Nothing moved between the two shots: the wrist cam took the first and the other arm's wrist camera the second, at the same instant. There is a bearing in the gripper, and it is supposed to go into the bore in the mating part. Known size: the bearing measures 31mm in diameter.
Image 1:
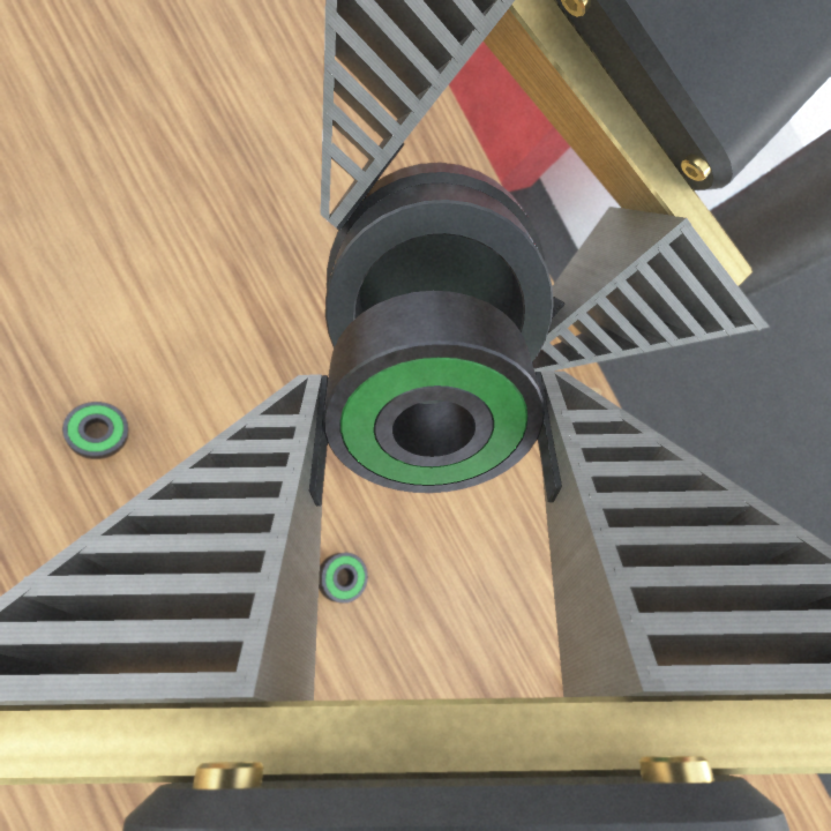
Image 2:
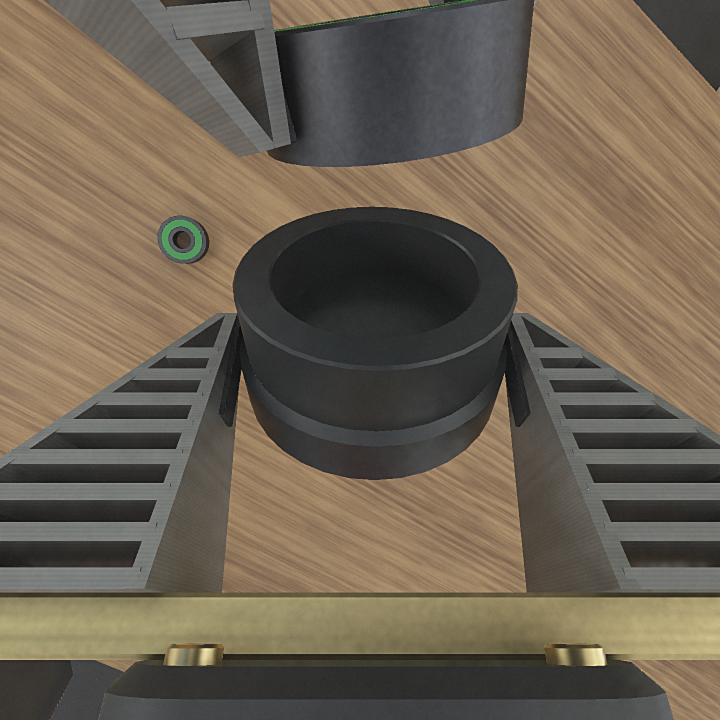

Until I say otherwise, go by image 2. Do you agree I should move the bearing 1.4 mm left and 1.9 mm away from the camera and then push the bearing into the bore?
No. That move goes the wrong way. Swing the bearing's rear end 7° right and 6° towards the camera, pivoting on its leading end. Shift the bearing 1.4 mm left and 1.9 mm towards the camera. Then push it straight in.
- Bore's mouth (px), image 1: [439, 320]
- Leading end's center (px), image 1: [429, 377]
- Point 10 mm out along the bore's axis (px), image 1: [441, 346]
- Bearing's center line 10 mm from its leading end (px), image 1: [433, 423]
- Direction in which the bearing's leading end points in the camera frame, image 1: [-0.03, -0.72, 0.69]
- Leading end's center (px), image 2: [390, 128]
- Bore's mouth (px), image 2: [374, 268]
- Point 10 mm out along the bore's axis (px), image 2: [376, 205]
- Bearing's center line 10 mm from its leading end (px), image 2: [382, 28]
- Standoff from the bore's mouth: 18.9 mm
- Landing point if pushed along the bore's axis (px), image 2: [384, 261]
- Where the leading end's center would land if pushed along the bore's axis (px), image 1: [426, 322]
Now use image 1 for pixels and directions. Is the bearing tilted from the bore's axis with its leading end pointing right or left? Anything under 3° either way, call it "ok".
ok
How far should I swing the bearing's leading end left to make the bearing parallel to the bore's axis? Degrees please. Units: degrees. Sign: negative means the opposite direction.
0
